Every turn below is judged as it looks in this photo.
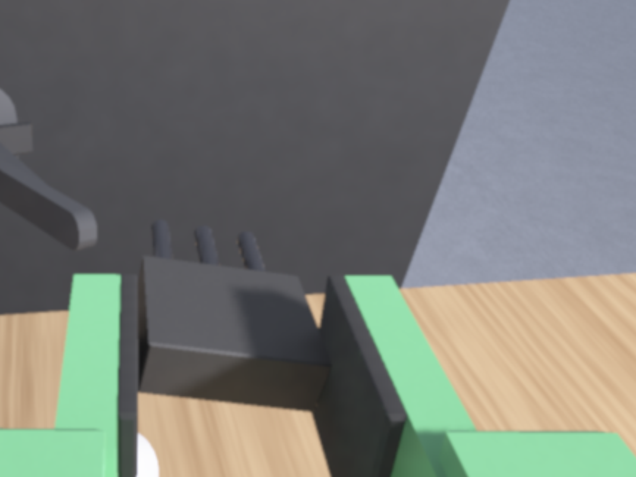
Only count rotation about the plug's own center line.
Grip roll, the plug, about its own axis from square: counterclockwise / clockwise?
Clockwise
